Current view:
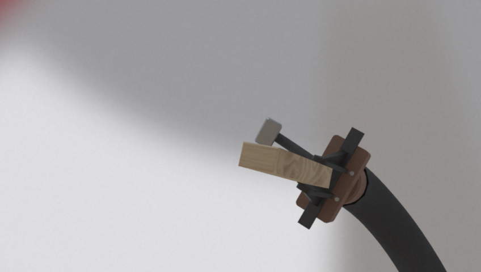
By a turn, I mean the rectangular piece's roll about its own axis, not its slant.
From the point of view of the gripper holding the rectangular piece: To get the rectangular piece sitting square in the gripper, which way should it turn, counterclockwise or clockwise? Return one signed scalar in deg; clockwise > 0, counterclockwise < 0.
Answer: -19.1
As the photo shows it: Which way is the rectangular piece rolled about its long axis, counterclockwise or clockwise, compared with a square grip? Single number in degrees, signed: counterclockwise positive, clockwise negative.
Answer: 19.1
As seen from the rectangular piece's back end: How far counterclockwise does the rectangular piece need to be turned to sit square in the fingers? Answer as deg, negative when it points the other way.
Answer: 19.1
